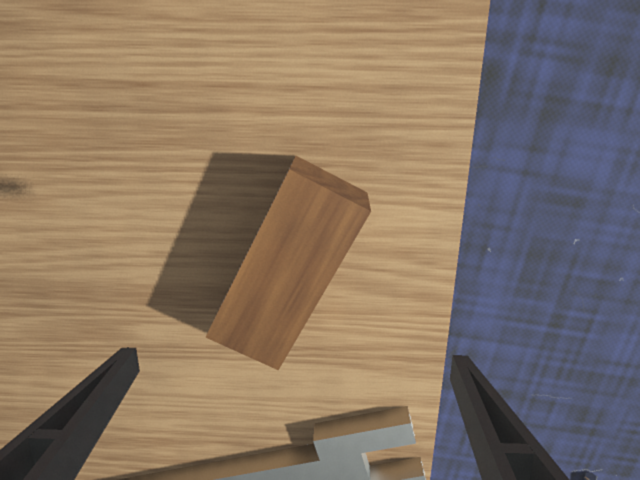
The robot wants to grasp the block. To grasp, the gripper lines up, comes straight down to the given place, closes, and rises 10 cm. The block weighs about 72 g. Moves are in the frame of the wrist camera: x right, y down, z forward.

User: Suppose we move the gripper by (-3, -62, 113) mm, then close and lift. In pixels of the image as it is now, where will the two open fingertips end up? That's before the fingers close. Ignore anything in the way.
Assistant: (221, 168) and (377, 169)

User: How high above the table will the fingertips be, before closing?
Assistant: 13 mm

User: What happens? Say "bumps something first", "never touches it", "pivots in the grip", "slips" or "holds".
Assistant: slips

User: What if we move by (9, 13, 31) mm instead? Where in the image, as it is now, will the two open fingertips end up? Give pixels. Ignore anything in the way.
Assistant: (205, 377) and (451, 384)

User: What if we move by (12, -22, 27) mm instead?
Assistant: (214, 261) and (468, 265)

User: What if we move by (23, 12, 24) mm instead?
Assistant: (249, 380) and (509, 387)

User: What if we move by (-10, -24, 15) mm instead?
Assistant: (123, 255) and (399, 260)

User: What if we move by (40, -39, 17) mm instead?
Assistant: (311, 199) and (587, 203)

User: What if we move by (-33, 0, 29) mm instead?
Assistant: (63, 335) and (310, 341)

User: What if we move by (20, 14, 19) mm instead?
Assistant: (236, 395) and (506, 402)
